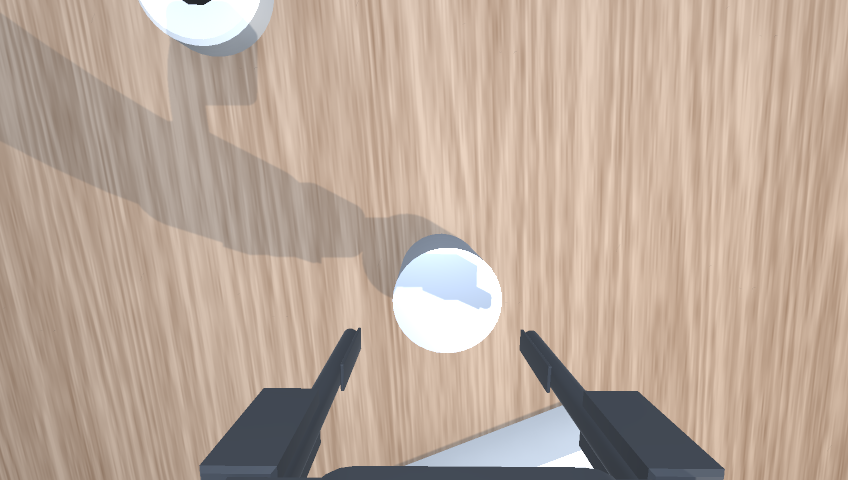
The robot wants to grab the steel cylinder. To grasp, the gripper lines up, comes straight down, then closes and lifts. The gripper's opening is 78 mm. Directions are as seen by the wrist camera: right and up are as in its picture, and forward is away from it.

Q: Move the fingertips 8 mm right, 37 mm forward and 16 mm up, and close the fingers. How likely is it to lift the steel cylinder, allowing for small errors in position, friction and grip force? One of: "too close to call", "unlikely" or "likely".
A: too close to call
